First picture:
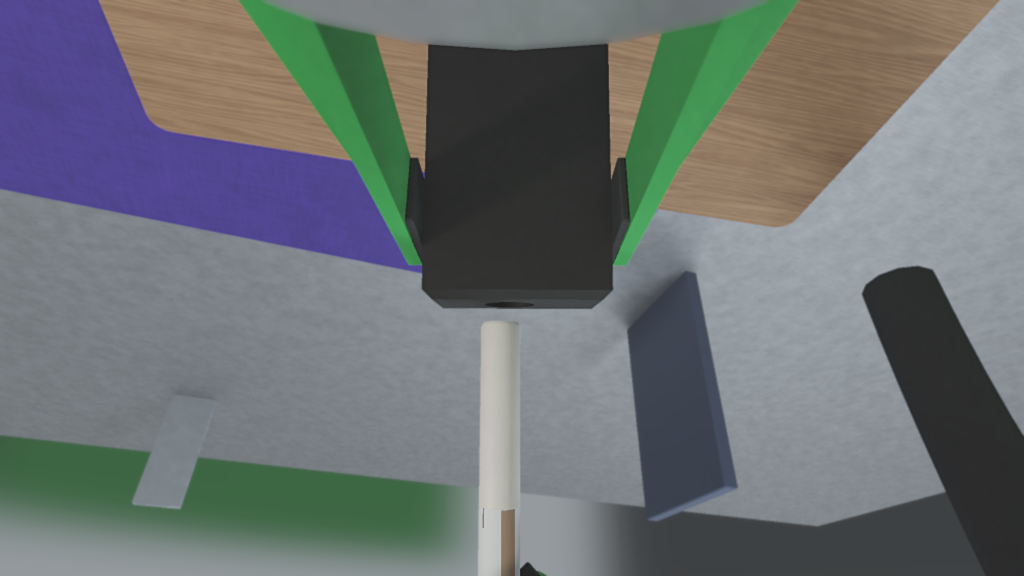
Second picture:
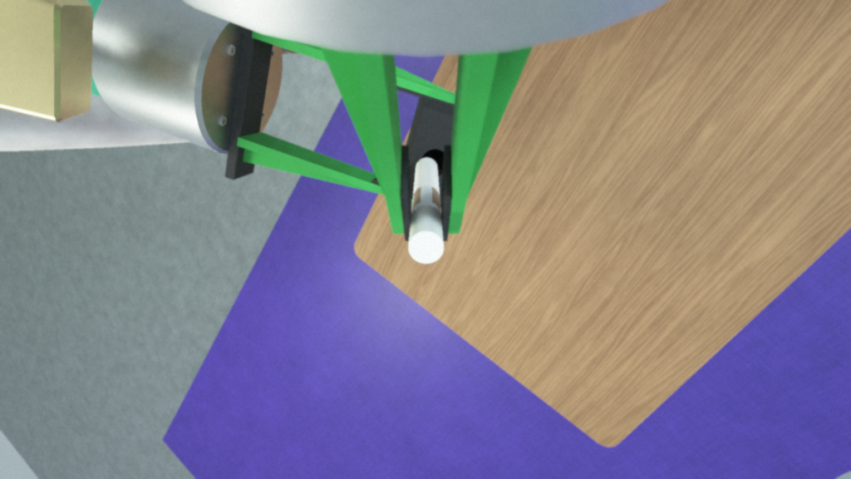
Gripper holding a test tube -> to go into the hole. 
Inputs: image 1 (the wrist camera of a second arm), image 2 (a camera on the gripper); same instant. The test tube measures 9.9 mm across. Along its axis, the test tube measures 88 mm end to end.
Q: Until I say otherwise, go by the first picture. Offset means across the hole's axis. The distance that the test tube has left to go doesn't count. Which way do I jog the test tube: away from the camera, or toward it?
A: away
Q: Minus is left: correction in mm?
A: 2 mm
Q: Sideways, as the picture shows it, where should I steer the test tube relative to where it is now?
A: Further right
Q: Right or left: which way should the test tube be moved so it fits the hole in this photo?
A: right
